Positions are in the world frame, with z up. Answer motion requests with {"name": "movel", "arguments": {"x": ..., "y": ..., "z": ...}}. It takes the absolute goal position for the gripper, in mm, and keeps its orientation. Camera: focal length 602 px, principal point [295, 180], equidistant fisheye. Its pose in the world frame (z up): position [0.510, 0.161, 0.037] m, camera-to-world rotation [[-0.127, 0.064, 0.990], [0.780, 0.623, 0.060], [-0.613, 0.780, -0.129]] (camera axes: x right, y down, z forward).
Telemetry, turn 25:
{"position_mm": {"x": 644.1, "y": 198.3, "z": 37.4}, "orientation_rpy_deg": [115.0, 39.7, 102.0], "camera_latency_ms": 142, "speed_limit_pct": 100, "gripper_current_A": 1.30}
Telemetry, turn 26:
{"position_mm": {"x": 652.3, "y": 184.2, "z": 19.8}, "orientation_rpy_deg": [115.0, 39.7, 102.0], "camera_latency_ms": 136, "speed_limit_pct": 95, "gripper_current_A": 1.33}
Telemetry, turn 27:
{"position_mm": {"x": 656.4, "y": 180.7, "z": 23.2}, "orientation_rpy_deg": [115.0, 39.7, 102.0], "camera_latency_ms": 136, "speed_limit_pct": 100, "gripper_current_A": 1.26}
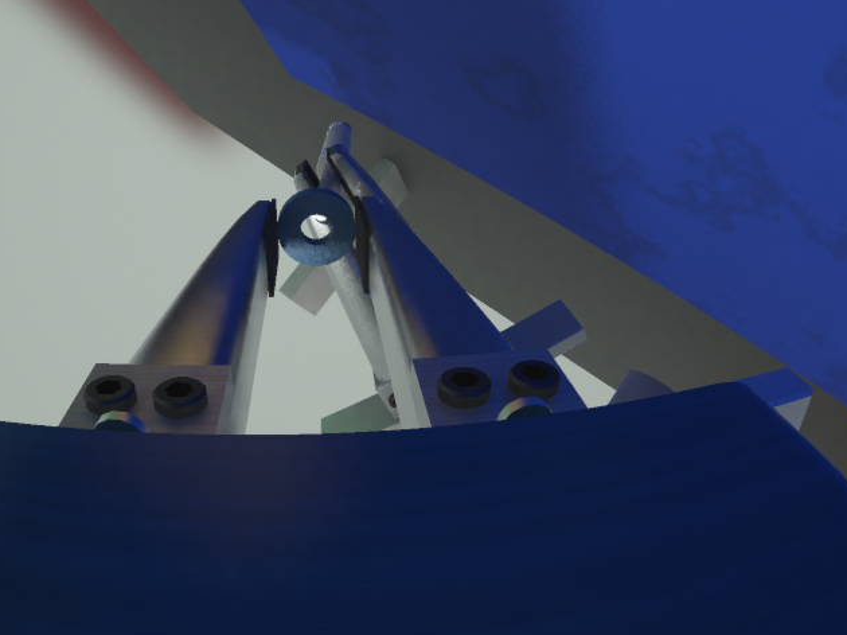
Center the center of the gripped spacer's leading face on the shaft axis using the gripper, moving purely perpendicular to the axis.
{"name": "movel", "arguments": {"x": 655.8, "y": 181.7, "z": 21.6}}
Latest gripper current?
1.26 A
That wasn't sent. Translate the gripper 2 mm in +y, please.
{"name": "movel", "arguments": {"x": 656.4, "y": 182.7, "z": 23.2}}
